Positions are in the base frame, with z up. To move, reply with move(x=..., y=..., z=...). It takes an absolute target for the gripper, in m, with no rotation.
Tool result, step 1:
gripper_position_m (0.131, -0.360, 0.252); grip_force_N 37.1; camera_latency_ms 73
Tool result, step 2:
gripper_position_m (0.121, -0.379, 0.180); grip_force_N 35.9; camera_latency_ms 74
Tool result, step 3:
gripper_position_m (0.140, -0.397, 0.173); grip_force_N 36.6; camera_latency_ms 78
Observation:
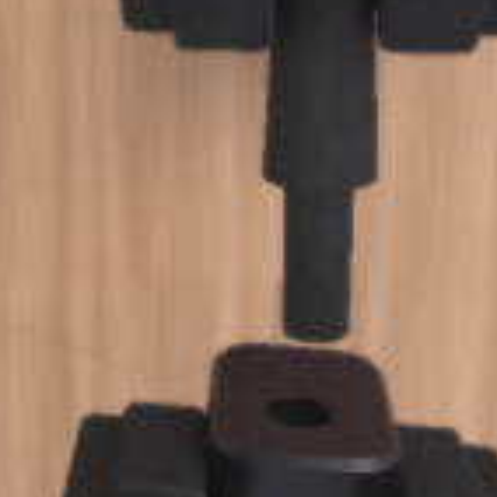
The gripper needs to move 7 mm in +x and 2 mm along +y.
move(x=0.147, y=-0.395, z=0.173)

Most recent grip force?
36.6 N

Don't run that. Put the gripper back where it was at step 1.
move(x=0.131, y=-0.360, z=0.252)
